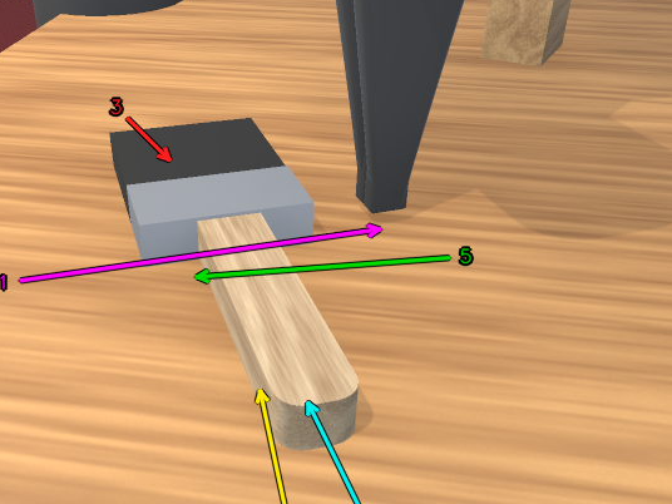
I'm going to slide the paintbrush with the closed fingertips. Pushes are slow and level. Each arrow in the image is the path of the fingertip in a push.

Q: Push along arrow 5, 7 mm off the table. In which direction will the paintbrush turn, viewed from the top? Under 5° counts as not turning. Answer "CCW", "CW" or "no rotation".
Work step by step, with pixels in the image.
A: The push goes from (448, 257) to (197, 276).
In the image, it goes mostly left.
The center of mass is at (222, 221).
The push's line passes below the center of mass.
Pushing left, below the center of mass, turns it clockwise.
Answer: CW
